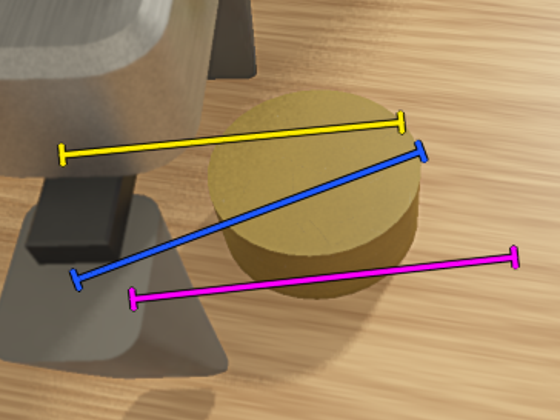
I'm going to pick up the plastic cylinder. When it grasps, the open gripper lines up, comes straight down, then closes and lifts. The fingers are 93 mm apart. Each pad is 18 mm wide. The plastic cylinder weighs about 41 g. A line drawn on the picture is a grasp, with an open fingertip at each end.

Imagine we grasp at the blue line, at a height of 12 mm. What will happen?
It's held firmly, and lifts cleanly.
